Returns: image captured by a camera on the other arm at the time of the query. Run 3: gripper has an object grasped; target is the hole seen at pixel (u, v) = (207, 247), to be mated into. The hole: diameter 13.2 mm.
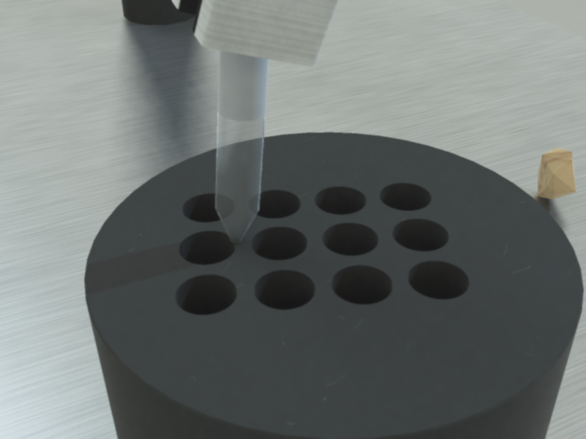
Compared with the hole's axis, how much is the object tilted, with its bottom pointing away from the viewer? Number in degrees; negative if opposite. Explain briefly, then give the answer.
If it were straight, the object would be seen about 54° from end-on
It's seen about 56° from end-on
Its upper end leans 56 - 54 = 2° away from the viewer, so its bottom points toward the viewer
Answer: -2
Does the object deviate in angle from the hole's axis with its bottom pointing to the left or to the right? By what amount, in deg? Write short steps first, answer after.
Bottom at (235, 240)
30 mm back along its center line: (241, 123)
If it were straight, that would be at (227, 125)
The difference has a component of 13.6 px to the right
At about 4.72 px/mm, that's 13.6 / 4.72 = 2.9 mm
Its upper end leans asin(2.9 / 30) = 6° that way, so its bottom points to the left
Answer: Left, 6°
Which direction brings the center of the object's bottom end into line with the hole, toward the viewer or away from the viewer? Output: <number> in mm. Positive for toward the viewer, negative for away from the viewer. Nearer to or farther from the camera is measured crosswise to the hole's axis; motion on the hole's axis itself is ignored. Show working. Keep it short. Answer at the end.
Bottom at (235, 240), hole at (207, 247)
Gap along the axis ≈ 0.3 mm
Pushed straight in, it lands at (235, 240)
Its miss has a component of 3.7 px away from the viewer
Scale that way ≈ 2.53 px/mm
Offset = 3.7 / 2.53 = 1.5 mm
Answer: 1.5
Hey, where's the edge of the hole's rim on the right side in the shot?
(235, 244)
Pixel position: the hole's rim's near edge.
(208, 264)
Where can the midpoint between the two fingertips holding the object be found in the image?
(240, 31)
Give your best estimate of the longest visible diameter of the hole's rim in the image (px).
57 px
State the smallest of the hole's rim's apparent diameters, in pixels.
33 px
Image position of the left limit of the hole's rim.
(178, 249)
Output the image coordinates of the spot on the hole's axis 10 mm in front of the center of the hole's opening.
(203, 211)
